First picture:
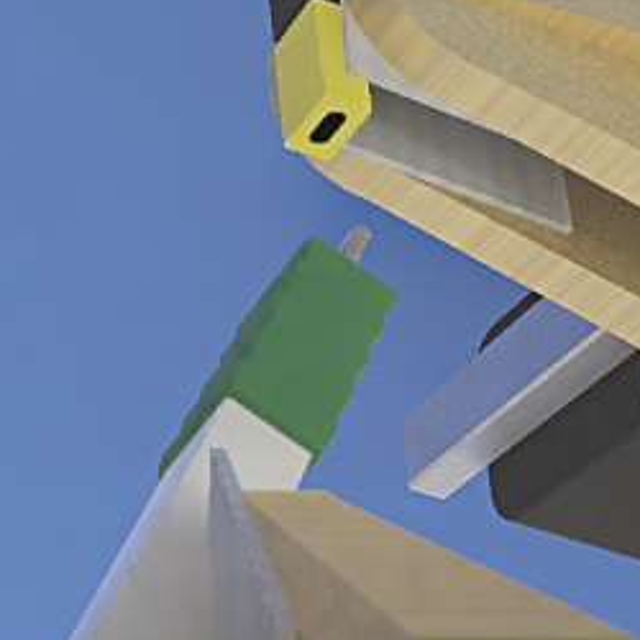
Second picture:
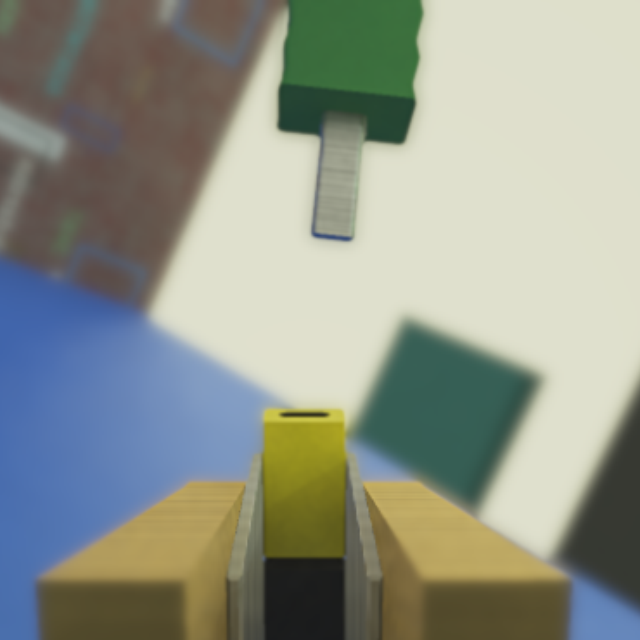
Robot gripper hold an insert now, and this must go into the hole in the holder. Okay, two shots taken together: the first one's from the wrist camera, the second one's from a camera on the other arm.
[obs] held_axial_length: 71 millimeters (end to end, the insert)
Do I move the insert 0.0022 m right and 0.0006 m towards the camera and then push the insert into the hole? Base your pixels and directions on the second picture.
No. That move goes the wrong way. Swing the insert's tail end 5° left and 29° towards the camera, pivoting on its tip. Move the insert 0.0022 m left and 0.0006 m towards the camera. Then slide it straight in.
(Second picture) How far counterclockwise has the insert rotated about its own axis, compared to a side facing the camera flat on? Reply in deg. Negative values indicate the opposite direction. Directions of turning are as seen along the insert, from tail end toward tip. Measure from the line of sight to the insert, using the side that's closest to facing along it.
2
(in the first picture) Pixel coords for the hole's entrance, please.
(327, 128)
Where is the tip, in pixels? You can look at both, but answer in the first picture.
(353, 242)
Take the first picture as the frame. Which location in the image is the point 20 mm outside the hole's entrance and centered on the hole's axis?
(352, 320)
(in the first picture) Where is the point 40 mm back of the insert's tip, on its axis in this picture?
(173, 585)
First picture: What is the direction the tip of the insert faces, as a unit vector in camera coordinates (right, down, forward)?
[0.40, -0.57, 0.72]
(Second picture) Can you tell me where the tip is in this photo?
(332, 238)
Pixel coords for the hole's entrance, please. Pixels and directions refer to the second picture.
(304, 414)
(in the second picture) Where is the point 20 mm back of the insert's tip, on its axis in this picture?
(354, 13)
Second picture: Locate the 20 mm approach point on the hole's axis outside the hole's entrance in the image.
(304, 161)
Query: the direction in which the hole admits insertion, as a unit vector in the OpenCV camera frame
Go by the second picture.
[0.00, 0.96, 0.27]
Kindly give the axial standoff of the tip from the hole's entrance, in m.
0.0142 m
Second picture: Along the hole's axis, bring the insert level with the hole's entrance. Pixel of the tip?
(331, 412)
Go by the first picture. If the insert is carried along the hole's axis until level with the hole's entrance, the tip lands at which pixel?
(335, 108)
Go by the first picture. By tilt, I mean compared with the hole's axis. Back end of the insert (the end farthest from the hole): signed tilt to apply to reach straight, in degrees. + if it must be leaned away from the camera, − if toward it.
23°
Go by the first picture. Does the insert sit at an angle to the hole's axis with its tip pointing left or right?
Right
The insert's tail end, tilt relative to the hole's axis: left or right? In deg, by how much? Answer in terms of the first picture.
Left, 19°
